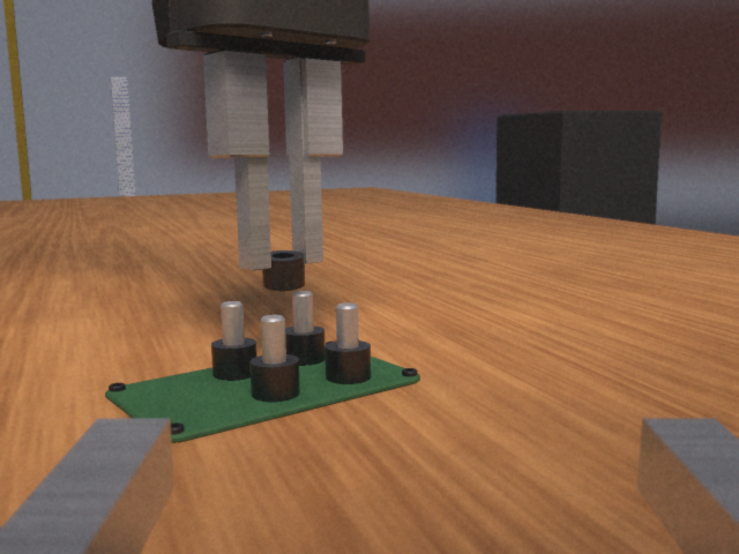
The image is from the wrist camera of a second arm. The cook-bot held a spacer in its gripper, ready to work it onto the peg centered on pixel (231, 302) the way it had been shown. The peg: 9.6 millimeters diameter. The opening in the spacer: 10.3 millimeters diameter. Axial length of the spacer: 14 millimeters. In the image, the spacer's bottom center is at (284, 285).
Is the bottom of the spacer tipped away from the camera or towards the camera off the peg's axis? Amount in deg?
6° away
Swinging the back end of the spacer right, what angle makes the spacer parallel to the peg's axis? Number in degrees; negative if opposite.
0
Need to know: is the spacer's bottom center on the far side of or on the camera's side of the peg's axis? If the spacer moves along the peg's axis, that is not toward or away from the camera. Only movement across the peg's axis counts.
far side
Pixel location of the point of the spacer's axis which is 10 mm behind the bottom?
(283, 264)
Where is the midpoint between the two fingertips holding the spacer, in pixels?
(282, 265)
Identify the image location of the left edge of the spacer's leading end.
(262, 285)
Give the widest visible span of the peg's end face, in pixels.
18
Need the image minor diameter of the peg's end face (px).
4
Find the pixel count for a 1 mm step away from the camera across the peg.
0.5
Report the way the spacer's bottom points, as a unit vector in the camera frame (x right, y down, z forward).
[0.00, 0.96, 0.29]
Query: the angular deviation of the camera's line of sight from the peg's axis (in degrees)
79
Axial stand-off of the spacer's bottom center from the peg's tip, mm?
2.8 mm
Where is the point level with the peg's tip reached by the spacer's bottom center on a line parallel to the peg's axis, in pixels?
(284, 291)
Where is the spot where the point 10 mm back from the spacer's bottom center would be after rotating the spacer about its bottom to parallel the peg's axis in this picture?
(283, 263)
